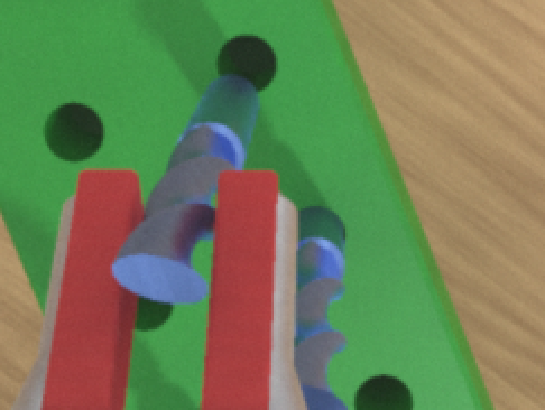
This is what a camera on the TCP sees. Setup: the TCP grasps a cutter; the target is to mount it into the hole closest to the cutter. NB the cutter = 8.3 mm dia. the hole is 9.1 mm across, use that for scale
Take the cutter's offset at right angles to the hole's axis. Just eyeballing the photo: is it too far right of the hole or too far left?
It's too far left.
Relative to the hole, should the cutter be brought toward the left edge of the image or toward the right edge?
It should be brought toward the right edge.
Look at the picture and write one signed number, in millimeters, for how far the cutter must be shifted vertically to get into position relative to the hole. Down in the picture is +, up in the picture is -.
-5.1 mm
